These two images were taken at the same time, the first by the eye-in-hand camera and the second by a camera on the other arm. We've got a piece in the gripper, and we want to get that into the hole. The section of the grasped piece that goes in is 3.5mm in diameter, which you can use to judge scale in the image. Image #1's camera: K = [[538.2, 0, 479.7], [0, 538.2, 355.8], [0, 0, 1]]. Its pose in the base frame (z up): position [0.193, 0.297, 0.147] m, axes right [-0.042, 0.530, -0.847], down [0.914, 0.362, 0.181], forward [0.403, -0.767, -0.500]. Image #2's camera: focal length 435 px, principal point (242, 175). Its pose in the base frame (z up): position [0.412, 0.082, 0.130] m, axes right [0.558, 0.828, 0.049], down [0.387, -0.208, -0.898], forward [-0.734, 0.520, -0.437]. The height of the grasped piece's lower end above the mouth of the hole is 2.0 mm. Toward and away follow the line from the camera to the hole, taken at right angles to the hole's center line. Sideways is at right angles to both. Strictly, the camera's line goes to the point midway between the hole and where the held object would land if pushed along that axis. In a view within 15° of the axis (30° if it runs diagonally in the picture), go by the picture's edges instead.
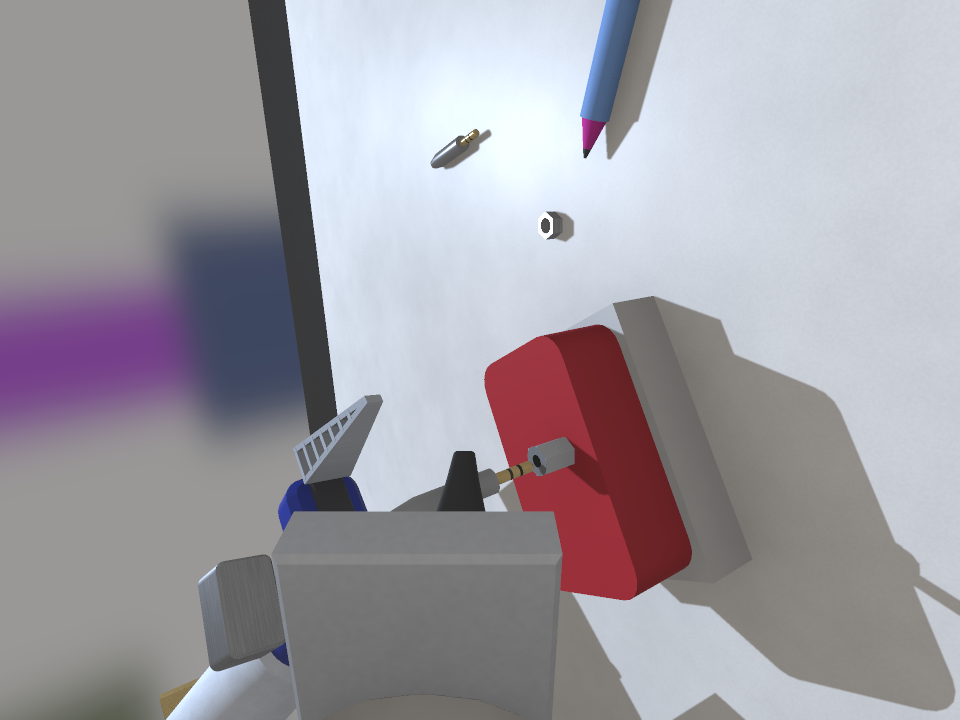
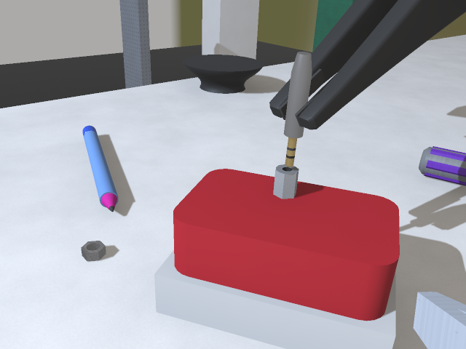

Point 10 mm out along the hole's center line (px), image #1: (510, 470)
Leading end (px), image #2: (289, 165)
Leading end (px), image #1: (531, 465)
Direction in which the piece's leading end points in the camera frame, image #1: [0.85, -0.22, 0.47]
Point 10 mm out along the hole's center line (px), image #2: (289, 146)
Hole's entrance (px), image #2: (287, 169)
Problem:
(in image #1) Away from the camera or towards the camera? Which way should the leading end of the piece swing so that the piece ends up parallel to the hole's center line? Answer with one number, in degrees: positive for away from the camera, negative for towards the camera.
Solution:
2
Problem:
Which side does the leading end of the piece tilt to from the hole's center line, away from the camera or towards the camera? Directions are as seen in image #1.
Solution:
Towards
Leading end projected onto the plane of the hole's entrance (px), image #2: (288, 170)
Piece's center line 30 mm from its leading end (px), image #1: (445, 499)
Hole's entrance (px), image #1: (536, 461)
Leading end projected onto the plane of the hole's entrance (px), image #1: (536, 463)
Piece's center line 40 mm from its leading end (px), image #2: (302, 68)
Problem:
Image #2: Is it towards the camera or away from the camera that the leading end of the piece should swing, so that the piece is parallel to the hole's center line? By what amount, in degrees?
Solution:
Towards, 3°
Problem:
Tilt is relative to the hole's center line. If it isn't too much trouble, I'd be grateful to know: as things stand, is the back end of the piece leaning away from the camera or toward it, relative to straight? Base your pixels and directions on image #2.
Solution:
Toward
